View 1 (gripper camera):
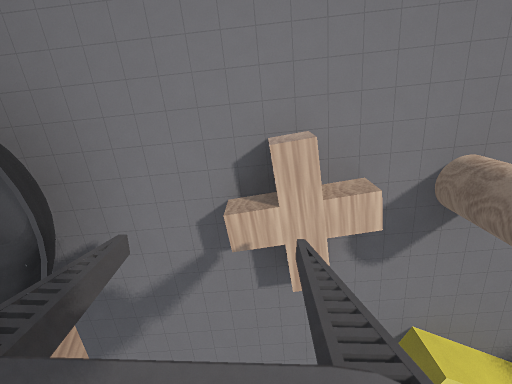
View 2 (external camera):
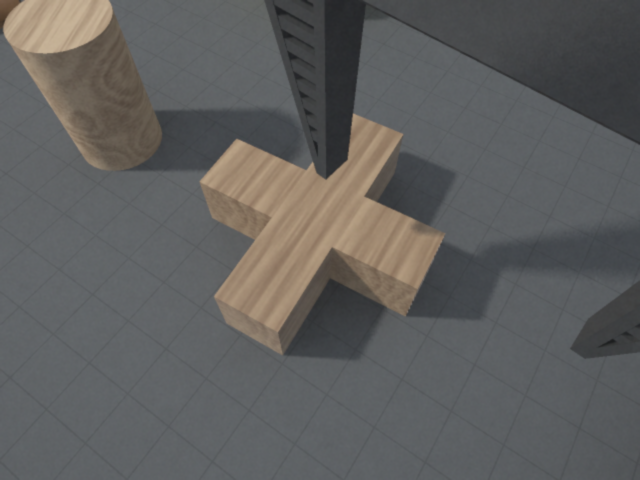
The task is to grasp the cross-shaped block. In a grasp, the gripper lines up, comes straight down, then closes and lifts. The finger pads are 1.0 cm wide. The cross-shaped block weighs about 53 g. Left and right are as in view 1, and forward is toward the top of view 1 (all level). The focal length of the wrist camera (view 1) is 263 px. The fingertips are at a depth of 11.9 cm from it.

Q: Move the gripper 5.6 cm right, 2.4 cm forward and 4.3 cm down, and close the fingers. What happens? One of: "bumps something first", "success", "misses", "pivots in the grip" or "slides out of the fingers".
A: success

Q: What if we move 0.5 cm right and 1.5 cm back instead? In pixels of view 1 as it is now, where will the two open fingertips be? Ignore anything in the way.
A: (144, 272) and (305, 276)

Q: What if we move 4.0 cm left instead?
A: (40, 243) and (206, 248)
